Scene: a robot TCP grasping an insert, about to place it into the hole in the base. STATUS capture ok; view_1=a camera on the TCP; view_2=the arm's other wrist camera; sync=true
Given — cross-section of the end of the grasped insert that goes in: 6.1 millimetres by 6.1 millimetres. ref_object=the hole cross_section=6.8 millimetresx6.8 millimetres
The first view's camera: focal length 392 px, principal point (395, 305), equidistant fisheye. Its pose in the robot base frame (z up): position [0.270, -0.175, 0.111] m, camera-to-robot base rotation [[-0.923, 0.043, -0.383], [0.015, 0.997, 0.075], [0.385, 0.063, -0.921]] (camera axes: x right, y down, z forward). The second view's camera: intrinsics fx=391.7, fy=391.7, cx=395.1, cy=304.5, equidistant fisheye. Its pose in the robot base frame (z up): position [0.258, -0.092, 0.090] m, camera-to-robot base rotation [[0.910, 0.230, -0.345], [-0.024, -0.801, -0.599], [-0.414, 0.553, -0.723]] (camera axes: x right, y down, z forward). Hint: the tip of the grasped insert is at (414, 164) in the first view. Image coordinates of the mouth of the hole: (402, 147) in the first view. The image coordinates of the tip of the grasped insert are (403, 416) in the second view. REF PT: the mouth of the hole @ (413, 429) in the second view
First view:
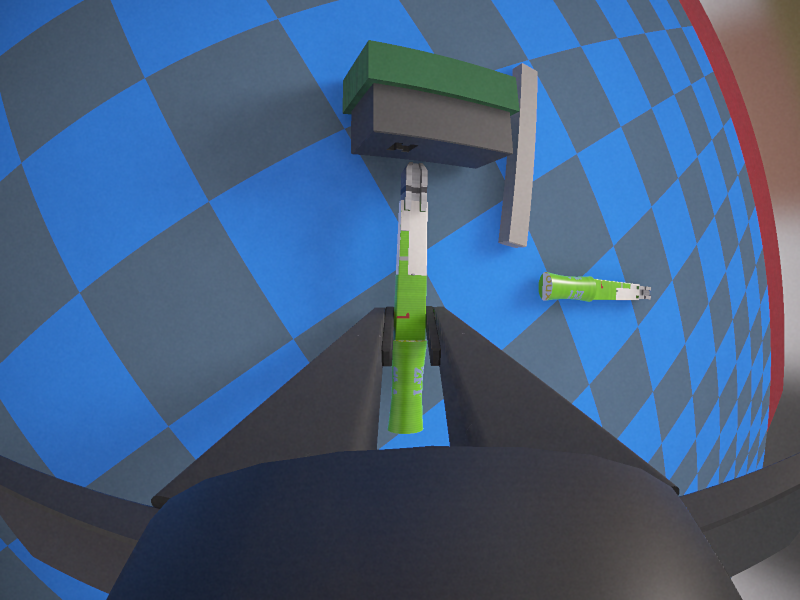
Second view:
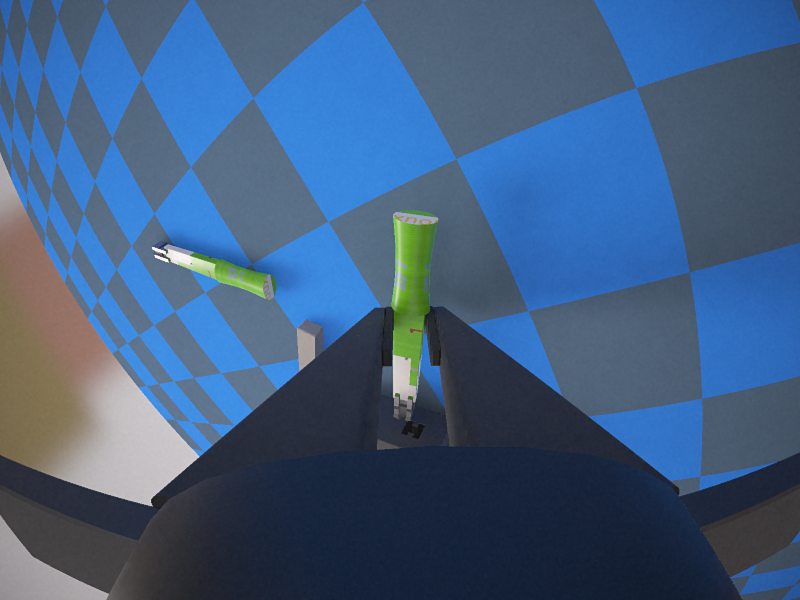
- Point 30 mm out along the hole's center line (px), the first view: (404, 252)
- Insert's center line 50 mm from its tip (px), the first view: (408, 338)
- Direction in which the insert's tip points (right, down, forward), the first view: [0.03, -1.00, -0.05]
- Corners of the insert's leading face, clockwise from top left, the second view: (400, 410), (410, 413), (407, 421), (397, 418)
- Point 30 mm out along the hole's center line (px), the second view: (413, 373)
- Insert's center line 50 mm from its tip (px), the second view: (410, 307)
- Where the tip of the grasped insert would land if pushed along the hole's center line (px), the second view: (404, 422)
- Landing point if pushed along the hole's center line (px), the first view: (413, 150)

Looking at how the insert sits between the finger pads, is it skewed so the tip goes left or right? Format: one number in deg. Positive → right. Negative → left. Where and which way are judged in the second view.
-2.7

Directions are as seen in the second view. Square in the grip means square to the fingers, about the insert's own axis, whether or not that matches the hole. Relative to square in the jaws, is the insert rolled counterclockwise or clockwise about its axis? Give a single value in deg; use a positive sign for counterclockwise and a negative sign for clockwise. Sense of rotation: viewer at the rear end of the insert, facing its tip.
-14.7

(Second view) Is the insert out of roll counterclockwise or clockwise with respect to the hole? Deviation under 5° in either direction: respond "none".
Counterclockwise

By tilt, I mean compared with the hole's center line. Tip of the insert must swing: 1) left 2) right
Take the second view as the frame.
2

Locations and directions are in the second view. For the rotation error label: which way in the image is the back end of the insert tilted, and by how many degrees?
Right, 2.7°

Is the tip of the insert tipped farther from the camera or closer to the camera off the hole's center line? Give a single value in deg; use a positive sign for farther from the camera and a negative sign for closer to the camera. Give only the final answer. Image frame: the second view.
1.2

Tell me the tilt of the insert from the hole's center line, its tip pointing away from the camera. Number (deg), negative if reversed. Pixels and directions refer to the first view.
1.3
